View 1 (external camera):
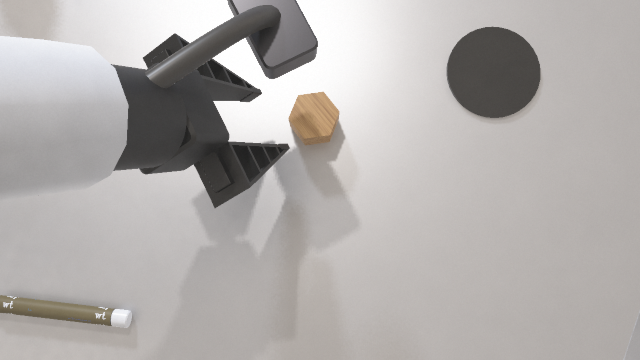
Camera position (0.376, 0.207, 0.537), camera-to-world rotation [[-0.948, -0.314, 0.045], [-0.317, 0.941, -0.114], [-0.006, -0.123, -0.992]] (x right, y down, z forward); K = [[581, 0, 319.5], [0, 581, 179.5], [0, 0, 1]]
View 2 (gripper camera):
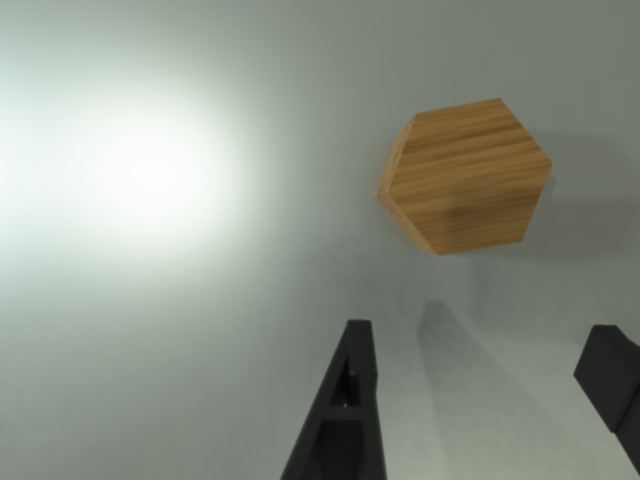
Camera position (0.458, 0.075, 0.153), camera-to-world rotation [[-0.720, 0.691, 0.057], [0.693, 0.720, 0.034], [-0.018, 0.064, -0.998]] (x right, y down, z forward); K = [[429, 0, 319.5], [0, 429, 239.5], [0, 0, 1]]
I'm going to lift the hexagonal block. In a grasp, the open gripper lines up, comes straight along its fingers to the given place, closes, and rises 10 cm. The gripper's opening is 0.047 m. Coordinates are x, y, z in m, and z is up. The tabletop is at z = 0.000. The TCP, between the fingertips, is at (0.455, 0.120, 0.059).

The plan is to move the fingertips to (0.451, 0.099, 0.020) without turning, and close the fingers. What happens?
A finger hits the hexagonal block on the way in.

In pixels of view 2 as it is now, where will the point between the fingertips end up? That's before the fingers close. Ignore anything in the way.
(396, 251)

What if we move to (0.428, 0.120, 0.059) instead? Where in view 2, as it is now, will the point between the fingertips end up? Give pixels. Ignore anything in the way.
(566, 264)

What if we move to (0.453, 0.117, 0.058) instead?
(471, 334)
